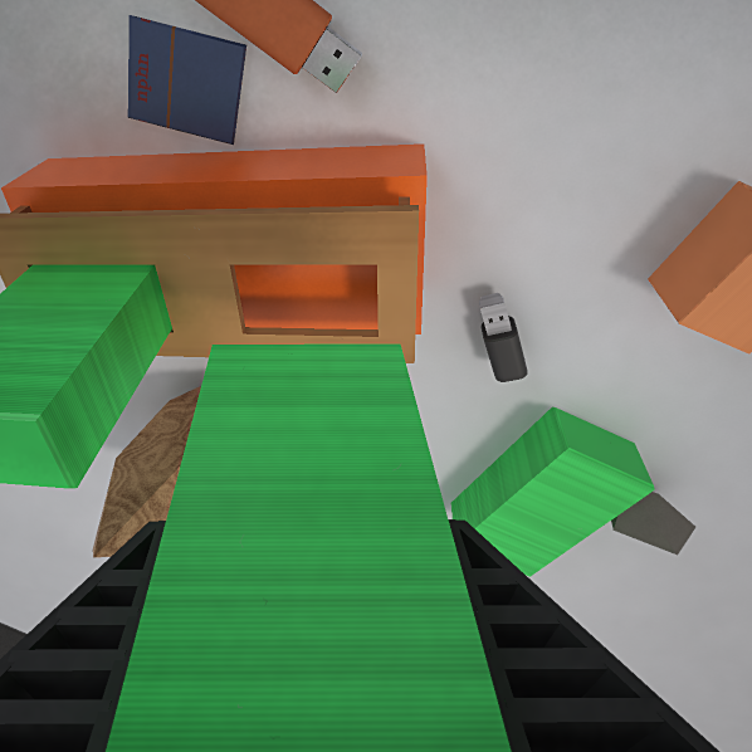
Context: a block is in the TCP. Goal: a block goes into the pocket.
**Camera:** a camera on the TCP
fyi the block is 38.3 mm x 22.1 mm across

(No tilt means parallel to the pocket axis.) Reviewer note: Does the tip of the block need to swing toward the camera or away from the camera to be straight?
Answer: The tip needs to swing 6° toward the camera.
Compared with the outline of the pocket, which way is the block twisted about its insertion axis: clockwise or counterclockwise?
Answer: It's twisted clockwise.
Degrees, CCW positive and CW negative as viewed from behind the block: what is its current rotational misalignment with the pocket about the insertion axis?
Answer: -5°
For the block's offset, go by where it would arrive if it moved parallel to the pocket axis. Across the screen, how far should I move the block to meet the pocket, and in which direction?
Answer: 5.1 mm to the left
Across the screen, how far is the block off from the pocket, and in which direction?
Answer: 5.1 mm to the right
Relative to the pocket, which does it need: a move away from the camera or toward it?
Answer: away
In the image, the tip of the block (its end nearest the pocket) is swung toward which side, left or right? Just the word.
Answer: left
